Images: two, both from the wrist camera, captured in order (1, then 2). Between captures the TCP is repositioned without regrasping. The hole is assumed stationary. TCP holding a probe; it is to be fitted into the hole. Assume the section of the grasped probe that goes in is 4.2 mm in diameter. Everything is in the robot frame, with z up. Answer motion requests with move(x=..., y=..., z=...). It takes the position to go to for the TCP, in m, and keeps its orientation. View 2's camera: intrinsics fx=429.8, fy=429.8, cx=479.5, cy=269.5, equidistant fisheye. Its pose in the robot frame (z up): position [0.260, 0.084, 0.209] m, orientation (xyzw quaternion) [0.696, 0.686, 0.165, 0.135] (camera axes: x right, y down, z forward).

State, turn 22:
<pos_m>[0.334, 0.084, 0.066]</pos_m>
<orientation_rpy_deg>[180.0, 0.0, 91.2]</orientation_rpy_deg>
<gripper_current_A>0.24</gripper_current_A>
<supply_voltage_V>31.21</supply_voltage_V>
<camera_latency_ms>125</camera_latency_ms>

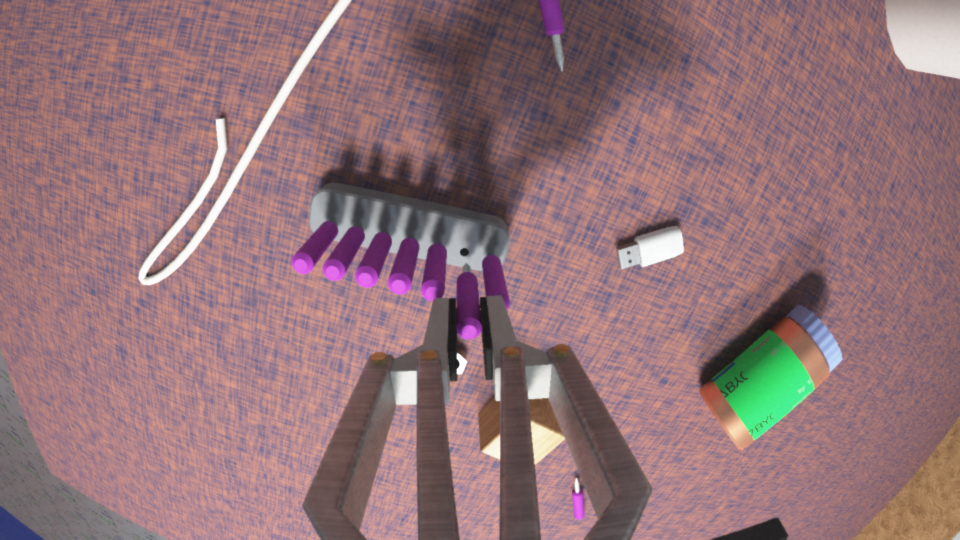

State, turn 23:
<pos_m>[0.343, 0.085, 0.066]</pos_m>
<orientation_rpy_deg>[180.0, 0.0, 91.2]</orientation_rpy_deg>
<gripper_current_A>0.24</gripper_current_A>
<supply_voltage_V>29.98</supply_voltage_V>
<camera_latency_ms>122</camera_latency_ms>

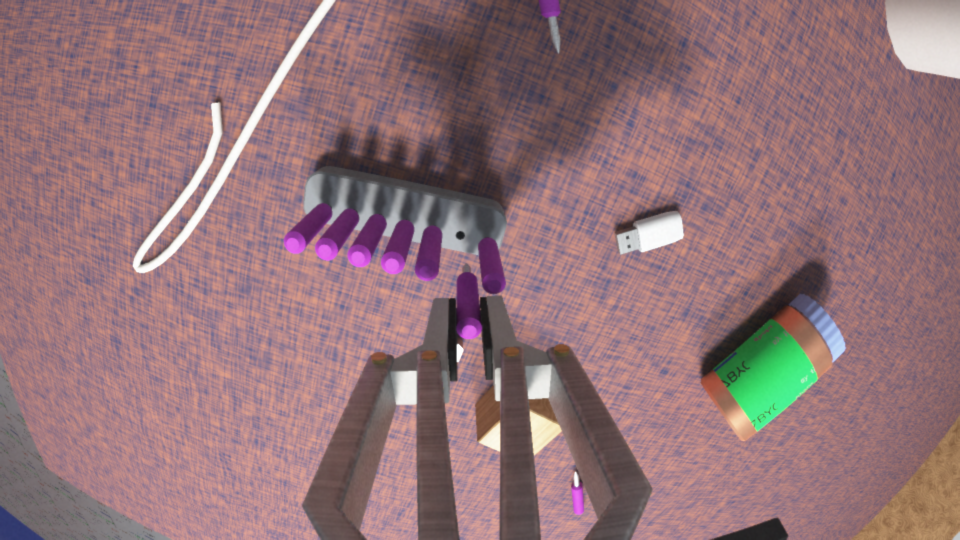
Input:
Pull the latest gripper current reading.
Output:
0.24 A

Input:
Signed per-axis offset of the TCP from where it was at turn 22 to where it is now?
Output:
[0.009, 0.001, 0.000]
